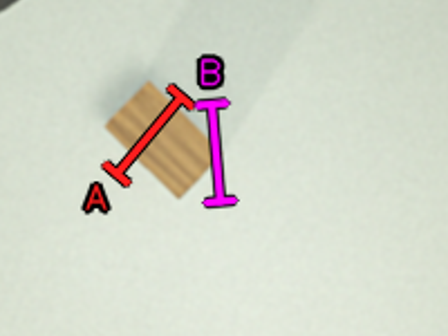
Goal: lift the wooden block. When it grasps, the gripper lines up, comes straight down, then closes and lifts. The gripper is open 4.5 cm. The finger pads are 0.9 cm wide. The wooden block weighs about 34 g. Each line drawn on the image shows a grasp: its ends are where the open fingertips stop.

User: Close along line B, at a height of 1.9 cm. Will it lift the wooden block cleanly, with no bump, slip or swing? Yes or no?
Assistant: No
